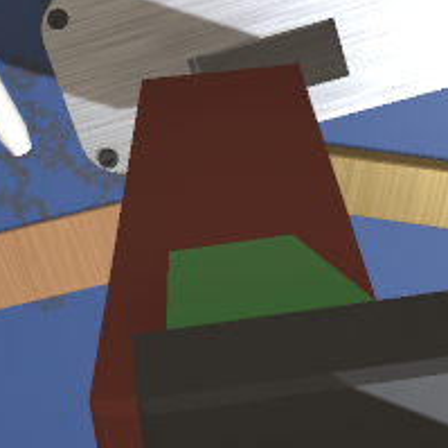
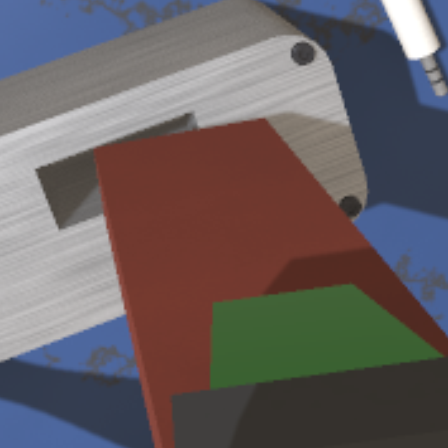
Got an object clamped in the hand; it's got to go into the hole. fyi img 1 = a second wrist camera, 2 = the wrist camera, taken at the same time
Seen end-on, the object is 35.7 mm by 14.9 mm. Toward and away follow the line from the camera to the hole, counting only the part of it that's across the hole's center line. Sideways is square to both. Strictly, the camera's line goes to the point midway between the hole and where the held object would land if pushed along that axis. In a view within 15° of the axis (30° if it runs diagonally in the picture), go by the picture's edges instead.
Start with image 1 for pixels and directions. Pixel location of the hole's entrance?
(268, 67)

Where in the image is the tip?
(222, 99)

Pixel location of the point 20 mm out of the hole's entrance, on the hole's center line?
(275, 99)

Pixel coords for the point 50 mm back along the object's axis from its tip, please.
(231, 206)

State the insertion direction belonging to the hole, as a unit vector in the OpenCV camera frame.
[0.07, -0.28, 0.96]

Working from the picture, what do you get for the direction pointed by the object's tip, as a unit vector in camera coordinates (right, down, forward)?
[0.07, -0.28, 0.96]

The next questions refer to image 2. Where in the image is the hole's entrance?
(125, 171)

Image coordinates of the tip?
(183, 164)

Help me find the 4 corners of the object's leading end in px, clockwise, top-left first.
(99, 150), (258, 122), (265, 178), (108, 206)

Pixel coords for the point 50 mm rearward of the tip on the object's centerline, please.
(234, 270)

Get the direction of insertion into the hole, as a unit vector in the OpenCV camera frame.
[-0.15, -0.21, 0.97]

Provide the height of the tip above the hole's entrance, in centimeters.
1.0 cm

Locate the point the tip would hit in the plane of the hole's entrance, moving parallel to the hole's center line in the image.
(176, 148)

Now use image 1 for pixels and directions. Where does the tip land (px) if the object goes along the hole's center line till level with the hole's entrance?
(221, 84)

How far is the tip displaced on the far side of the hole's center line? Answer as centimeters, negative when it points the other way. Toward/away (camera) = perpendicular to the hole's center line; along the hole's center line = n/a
0.2

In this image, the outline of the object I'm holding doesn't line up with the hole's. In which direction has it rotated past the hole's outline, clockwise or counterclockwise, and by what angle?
Clockwise, 11°.

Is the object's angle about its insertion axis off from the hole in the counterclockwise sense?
No.

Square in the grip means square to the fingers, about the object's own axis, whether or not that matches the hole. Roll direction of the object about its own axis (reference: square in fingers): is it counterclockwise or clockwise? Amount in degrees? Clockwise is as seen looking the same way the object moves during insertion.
0°

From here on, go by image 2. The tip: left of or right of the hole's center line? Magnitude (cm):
right, 1.2 cm
